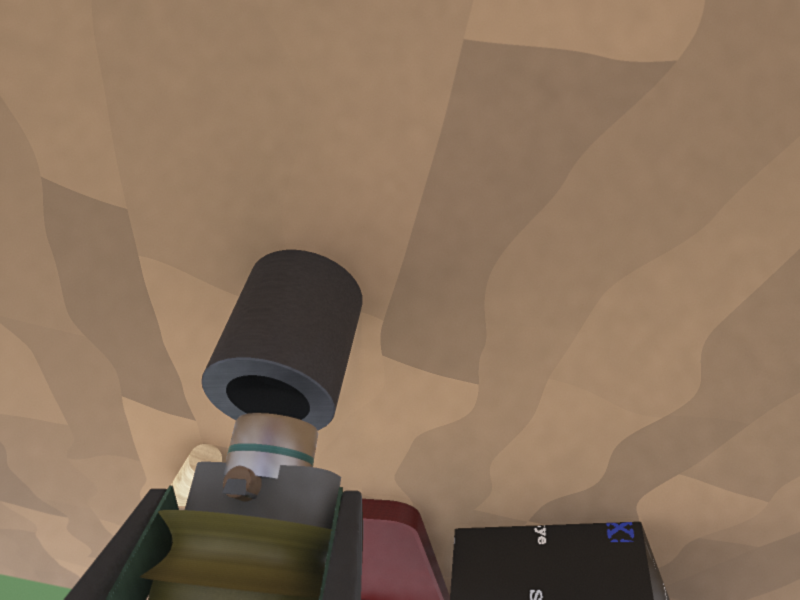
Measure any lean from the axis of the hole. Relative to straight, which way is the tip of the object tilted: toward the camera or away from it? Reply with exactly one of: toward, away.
toward
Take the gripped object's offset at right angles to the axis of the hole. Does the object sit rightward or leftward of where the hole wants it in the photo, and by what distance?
Rightward, 4.4 mm
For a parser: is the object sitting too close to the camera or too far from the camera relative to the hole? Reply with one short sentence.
It is too close to the camera.
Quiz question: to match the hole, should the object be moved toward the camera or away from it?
Away from it
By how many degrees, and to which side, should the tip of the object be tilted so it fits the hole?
7° to the right
